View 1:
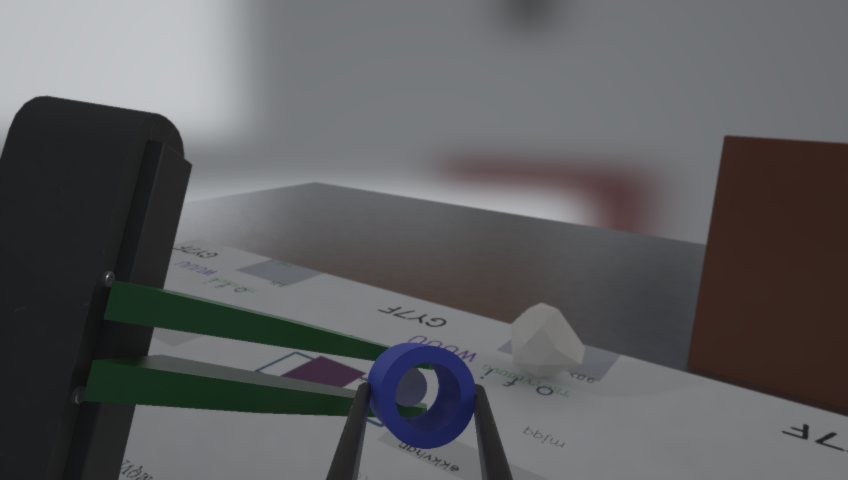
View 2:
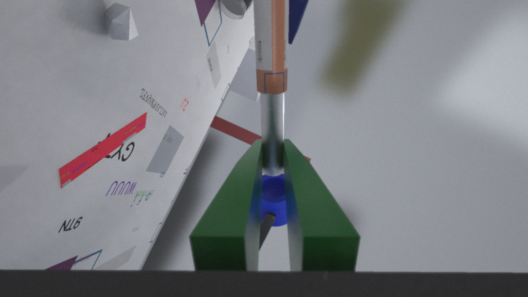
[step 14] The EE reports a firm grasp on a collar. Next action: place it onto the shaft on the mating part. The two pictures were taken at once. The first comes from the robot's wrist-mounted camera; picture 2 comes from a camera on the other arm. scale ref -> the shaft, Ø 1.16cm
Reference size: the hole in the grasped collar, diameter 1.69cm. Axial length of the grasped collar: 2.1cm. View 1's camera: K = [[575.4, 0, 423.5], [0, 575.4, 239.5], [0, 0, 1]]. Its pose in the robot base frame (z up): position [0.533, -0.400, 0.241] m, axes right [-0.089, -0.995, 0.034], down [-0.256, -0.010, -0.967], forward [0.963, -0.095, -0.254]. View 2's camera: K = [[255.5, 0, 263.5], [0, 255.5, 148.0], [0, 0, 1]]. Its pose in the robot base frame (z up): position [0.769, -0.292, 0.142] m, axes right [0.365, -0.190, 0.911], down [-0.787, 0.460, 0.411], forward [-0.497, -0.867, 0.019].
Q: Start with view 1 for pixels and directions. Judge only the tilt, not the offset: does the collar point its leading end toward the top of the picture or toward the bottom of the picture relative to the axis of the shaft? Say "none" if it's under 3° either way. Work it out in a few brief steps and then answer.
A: Leading end at (409, 386)
20 mm back along its center line: (427, 396)
If it were straight, that would be at (415, 394)
The difference has a component of 1.5 px toward the bottom of the picture
At about 4.12 px/mm, that's 1.5 / 4.12 = 0.4 mm
Its back end leans asin(0.4 / 20) = 1° that way, so its leading end points toward the top of the picture
Answer: none
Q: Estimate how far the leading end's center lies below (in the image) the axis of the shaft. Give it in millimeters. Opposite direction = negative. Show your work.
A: Leading end at (409, 386), shaft at (408, 386)
Gap along the axis ≈ 10.7 mm
Pushed straight on, it lands at (407, 383)
Its miss has a component of 3.6 px toward the top of the picture
Scale that way ≈ 3.4 px/mm
Offset = 3.6 / 3.4 = 1.1 mm
Answer: -1.1
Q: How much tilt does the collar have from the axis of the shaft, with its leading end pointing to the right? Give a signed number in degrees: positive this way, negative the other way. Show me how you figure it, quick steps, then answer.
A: Leading end at (409, 386)
20 mm back along its center line: (427, 396)
If it were straight, that would be at (415, 394)
The difference has a component of 12.2 px to the right
At about 3.99 px/mm, that's 12.2 / 3.99 = 3.1 mm
Its back end leans asin(3.1 / 20) = 9° that way, so its leading end points to the left
Answer: -9
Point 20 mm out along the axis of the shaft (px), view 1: (413, 394)
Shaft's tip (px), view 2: (273, 170)
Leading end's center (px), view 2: (274, 186)
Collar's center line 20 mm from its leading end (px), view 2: (275, 209)
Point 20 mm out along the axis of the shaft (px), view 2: (273, 198)
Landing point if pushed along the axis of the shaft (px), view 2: (274, 170)
